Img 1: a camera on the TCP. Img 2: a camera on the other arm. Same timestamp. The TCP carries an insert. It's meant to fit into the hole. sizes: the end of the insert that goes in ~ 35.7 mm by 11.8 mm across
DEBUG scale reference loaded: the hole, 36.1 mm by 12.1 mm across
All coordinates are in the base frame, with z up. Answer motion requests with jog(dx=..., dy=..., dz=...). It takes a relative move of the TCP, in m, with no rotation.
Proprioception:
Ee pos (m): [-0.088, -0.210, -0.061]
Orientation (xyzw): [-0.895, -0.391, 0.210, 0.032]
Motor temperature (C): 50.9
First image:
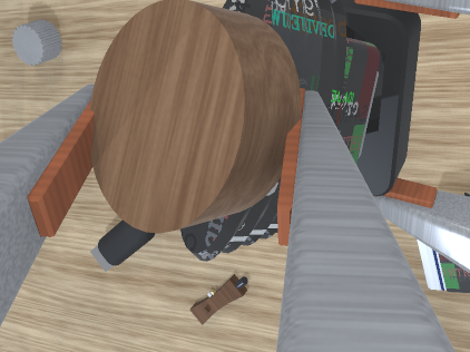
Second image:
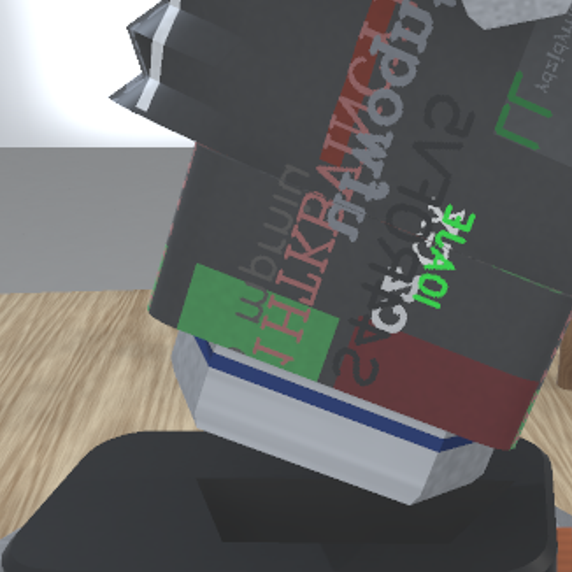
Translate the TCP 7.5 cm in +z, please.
jog(dx=0.000, dy=0.000, dz=0.075)
